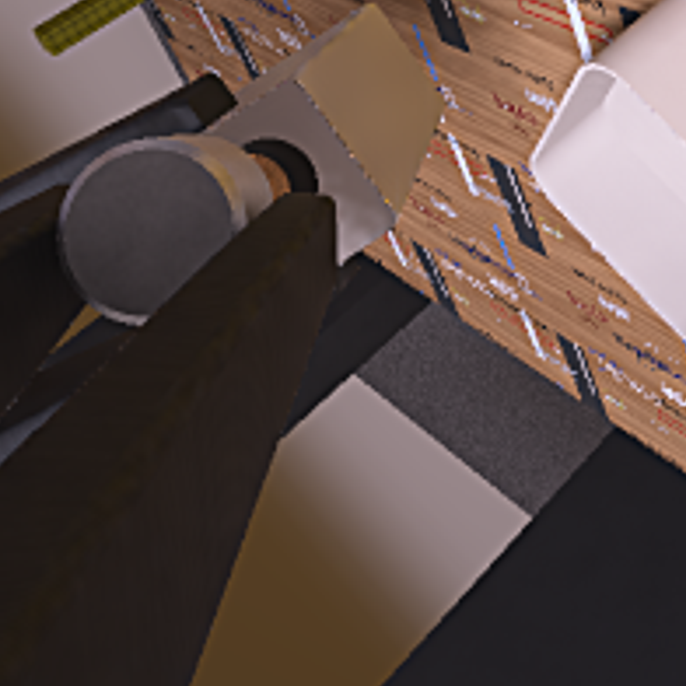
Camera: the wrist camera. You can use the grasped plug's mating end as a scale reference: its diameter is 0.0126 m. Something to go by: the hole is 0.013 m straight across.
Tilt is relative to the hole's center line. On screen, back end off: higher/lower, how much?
Higher, 14°
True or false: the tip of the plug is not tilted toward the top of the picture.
True
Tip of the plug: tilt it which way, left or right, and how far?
3° to the right
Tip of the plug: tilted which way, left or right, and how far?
3° to the left
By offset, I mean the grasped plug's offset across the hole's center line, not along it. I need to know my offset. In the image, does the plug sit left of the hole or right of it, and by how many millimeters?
Left of it, 1.6 mm
